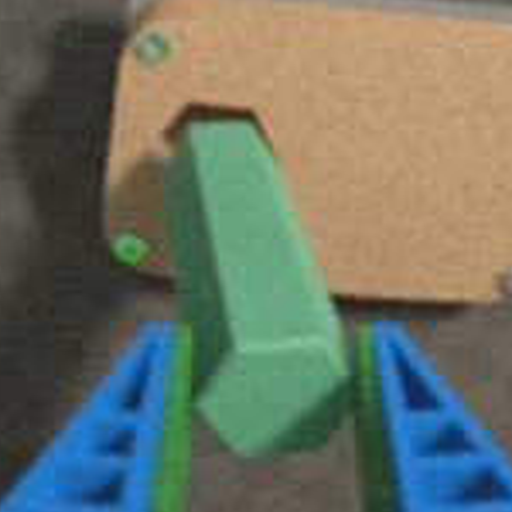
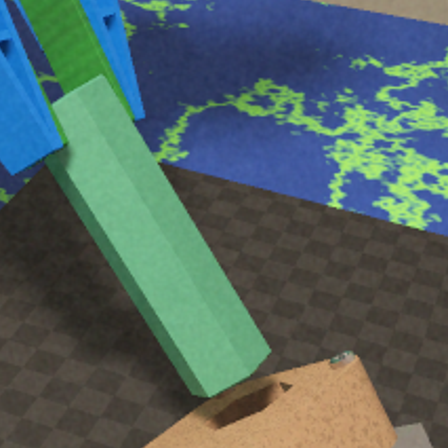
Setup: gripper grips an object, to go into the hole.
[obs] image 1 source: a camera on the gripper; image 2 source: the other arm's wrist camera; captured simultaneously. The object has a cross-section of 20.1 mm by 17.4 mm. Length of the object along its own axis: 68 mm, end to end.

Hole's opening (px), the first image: [213, 156]
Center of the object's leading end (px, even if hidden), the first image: [219, 168]
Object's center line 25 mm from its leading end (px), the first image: [236, 236]
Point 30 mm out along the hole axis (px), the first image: [212, 233]
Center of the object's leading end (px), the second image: [233, 375]
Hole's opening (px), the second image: [247, 405]
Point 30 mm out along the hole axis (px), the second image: [185, 284]
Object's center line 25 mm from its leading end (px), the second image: [172, 278]
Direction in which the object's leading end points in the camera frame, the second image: [0.52, 0.82, 0.23]
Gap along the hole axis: 8 mm
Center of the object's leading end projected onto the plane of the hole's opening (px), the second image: [248, 406]
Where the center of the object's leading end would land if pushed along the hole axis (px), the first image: [219, 150]

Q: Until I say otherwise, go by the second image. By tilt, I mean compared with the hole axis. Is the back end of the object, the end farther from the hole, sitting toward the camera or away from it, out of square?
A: Toward the camera

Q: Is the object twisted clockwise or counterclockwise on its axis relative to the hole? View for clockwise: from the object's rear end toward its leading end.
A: Counterclockwise

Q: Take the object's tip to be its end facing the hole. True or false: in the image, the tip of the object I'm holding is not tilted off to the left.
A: True

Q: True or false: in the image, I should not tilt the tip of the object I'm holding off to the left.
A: False

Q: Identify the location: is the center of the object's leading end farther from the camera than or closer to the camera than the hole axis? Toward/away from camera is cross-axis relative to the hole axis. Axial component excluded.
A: Closer
